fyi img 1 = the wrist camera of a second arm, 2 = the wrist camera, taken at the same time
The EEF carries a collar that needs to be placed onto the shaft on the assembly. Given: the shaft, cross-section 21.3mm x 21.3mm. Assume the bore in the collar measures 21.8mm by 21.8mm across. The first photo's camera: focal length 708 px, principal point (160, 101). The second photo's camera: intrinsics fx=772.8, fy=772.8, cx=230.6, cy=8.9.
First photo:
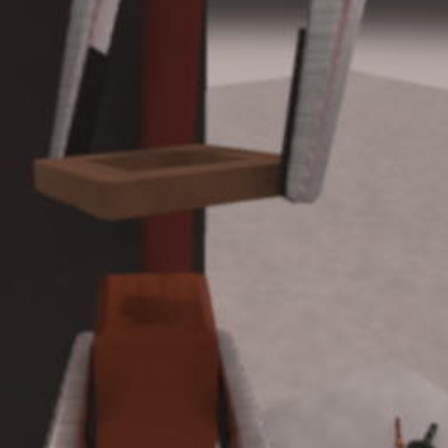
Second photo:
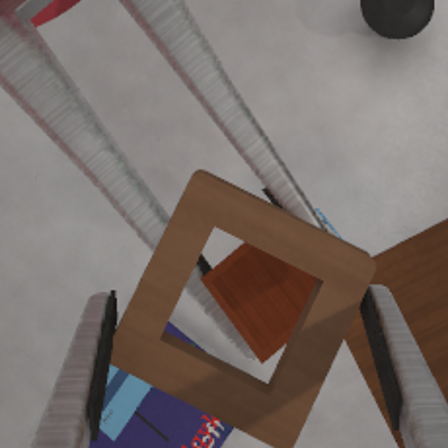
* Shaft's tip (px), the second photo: (267, 289)
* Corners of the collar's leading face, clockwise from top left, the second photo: (196, 165), (373, 254), (287, 441), (106, 349)
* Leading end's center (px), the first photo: (165, 190)
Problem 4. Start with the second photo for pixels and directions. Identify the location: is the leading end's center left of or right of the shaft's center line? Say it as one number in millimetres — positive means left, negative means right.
2
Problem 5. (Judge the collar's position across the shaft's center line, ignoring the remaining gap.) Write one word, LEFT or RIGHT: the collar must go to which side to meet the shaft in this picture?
RIGHT
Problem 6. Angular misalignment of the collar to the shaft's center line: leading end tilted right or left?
Left
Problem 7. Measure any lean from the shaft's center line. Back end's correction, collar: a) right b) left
b
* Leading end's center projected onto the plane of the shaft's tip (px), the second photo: (256, 289)
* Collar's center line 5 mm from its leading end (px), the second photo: (241, 309)
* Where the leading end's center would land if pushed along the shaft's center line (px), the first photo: (165, 301)
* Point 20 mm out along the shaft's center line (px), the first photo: (154, 197)
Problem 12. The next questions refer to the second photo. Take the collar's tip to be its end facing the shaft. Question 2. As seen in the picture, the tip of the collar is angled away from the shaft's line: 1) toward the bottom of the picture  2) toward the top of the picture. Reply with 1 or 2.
2
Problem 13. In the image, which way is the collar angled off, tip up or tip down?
Tip up
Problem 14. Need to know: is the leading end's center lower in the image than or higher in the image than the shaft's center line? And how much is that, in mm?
0 mm
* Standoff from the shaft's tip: 22 mm
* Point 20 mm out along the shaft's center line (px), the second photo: (255, 299)
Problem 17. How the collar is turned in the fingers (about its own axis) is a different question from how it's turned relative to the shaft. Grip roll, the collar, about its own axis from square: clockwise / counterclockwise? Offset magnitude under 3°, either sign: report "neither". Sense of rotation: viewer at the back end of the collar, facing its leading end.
Clockwise
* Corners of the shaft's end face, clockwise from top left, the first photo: (109, 274), (197, 273), (206, 323), (105, 325)
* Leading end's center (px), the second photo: (241, 301)
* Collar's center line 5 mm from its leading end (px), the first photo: (164, 161)
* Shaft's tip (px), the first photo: (154, 297)
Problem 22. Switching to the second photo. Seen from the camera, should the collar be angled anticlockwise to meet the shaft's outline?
No
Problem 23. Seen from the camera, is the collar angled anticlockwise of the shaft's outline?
Yes
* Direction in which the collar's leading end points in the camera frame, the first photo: [0.05, 1.00, 0.03]
